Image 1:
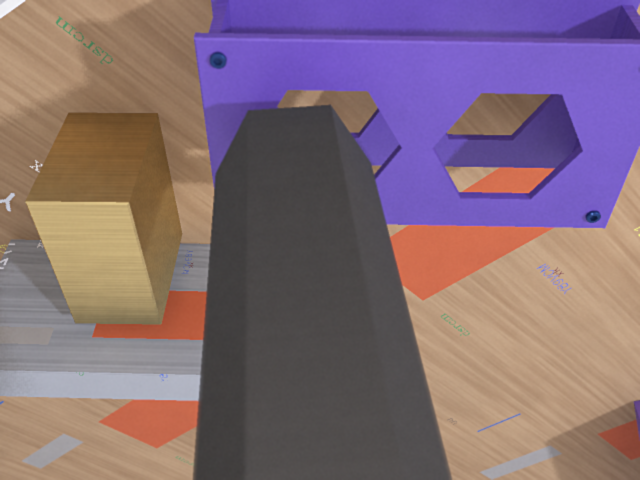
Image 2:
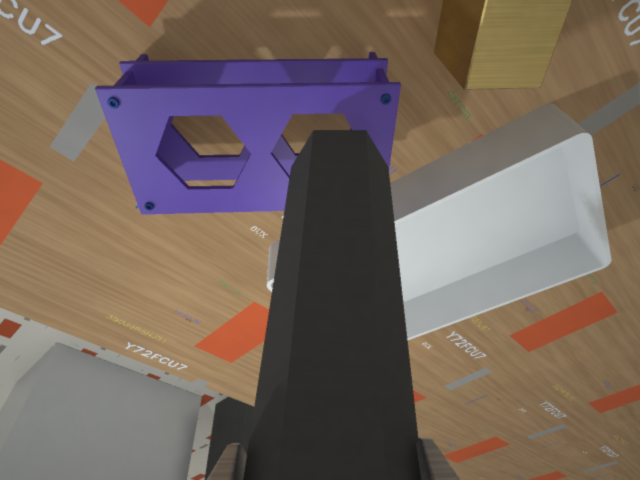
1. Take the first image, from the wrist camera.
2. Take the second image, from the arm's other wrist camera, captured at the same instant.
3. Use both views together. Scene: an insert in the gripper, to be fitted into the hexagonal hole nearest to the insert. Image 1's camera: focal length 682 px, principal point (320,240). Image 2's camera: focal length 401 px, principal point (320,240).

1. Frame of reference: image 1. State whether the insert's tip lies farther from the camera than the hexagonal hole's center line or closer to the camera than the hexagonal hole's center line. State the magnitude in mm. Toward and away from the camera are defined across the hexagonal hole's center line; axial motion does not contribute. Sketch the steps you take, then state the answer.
Image 1: tip at (293,165), hexagonal hole at (326,146)
Image 2: tip at (339,165), hexagonal hole at (317,152)
Let g be the gap along the axis, d the offset away from image 1's camera, and s the offset to the right in image 1
s ≈ -8.7 mm
In image 1 it looks 5.0 mm out along the axis: 0.6 g + 0.8 d + 0.03 s = 5.0
In image 2 it looks 6.0 mm out along the axis: 0.49 g - 0.86 d - 0.11 s = 6.0
Solving: g = 9.4 mm, d = -0.5 mm
=> closer, 0.5 mm
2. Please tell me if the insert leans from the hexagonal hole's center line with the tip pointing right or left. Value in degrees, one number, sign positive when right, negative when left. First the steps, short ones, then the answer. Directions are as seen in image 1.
Tip at (293,165)
50 mm back along its center line: (305,296)
If it were straight, that would be at (282,314)
The difference has a component of 22.0 px right
At about 4.81 px/mm, that's 22.0 / 4.81 = 4.6 mm
Its rear end leans asin(4.6 / 50) = 5° that way, so its tip points left
=> -5
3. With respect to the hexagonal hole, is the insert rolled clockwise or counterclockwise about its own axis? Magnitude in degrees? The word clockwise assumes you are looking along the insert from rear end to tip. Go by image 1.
counterclockwise, 2°
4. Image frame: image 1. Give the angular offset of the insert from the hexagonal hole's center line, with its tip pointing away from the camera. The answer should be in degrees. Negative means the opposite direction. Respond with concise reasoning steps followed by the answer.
If it were straight, the insert would be seen about 39° from end-on
It's seen about 32° from end-on
Its rear end leans 39 - 32 = 7° closer to the camera, so its tip points farther from the camera
=> 7
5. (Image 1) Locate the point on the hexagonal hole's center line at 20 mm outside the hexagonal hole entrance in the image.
(326,194)
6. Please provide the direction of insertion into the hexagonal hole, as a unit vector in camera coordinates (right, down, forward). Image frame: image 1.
[0.02, -0.70, 0.71]
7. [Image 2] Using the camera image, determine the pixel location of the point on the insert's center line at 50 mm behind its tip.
(337,256)
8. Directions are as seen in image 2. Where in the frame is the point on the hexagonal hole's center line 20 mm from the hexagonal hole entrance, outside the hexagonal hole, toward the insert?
(320,177)
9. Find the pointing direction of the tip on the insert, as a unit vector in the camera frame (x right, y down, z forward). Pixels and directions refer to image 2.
[0.05, -0.74, 0.67]
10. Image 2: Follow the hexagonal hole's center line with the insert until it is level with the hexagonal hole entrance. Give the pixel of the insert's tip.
(337,153)
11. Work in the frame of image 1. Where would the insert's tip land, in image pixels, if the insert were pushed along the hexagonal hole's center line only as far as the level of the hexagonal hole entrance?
(294,144)
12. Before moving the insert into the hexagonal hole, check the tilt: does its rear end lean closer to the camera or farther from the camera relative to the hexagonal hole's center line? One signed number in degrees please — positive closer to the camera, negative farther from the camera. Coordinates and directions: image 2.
-5
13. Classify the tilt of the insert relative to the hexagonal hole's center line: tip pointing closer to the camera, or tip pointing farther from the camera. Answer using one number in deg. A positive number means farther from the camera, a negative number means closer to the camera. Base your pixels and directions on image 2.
-5
